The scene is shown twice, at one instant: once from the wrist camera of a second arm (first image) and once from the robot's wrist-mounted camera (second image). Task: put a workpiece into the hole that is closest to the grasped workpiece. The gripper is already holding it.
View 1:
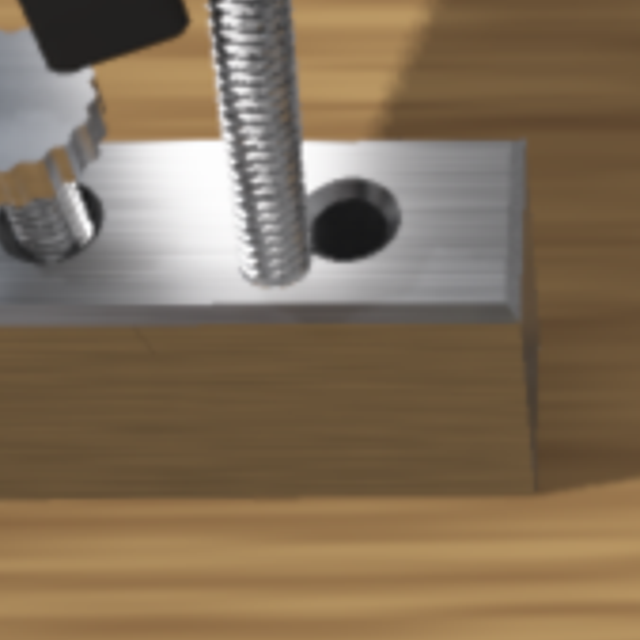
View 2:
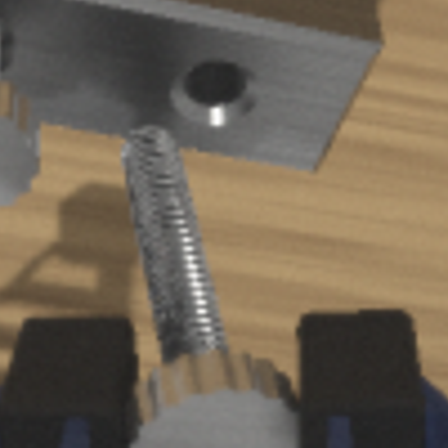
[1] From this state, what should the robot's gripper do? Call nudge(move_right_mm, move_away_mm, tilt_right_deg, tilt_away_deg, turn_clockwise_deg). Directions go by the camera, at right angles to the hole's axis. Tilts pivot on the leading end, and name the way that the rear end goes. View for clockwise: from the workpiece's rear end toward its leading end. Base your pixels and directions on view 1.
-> nudge(6.5, 5.2, -6, -10, 0)
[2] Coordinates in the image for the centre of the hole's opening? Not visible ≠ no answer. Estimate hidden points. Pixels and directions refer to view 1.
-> x=347, y=219
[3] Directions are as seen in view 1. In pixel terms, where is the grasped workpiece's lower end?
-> x=275, y=265
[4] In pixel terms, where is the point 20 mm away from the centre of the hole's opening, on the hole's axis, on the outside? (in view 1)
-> x=314, y=53
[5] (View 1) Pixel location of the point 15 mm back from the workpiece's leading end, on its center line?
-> x=260, y=116
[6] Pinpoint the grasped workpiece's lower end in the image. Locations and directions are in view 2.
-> x=149, y=149
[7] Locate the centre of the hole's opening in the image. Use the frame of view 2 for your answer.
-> x=215, y=92
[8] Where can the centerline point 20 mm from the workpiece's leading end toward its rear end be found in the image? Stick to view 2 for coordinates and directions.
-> x=179, y=282
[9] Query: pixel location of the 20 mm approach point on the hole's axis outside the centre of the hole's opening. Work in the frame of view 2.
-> x=227, y=249
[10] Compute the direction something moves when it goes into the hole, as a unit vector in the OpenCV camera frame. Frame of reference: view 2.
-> [-0.10, -0.72, 0.69]
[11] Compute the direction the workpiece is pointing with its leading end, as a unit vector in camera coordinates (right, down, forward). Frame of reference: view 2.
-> [-0.22, -0.59, 0.78]
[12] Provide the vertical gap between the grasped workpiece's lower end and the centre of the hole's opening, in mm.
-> 3
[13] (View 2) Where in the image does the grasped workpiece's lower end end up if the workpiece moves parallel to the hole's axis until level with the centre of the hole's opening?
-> x=149, y=129
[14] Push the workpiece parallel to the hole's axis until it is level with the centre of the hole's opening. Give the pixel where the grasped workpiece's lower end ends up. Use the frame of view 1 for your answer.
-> x=280, y=285
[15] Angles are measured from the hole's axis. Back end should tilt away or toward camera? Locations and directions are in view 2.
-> away
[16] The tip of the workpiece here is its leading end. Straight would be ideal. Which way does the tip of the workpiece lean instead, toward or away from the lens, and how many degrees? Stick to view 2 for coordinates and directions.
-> Away from the lens, 9°
